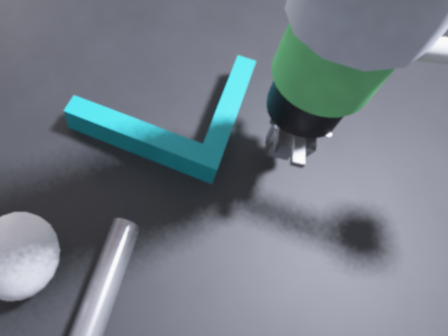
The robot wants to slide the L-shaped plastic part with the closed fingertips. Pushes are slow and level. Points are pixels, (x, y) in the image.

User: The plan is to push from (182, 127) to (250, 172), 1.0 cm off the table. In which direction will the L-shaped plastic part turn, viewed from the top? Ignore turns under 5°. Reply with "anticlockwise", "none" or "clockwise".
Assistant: none
